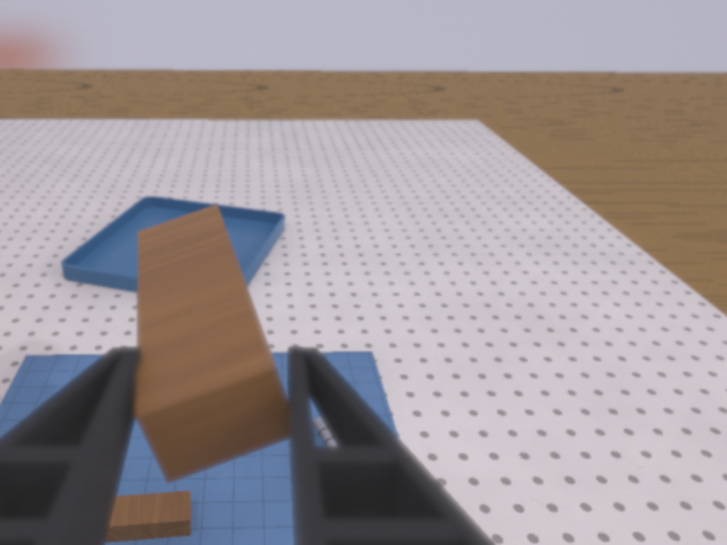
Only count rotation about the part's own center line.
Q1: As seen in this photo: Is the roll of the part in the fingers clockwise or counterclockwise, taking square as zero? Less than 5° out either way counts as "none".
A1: counterclockwise
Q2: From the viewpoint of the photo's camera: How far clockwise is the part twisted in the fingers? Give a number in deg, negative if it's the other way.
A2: -16
